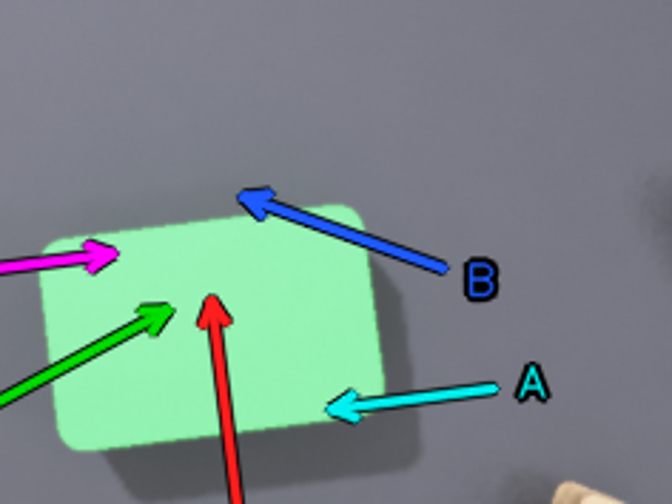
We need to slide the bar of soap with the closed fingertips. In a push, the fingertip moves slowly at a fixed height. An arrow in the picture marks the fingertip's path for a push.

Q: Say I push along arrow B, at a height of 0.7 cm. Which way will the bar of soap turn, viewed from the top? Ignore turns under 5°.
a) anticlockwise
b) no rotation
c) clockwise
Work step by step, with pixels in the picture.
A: The push goes from [443, 268] to [244, 197].
In the picture, it goes mostly left.
The center of mass is at [213, 326].
The push's line passes above the center of mass.
Pushing left, above the center of mass, turns it counterclockwise.
Answer: a
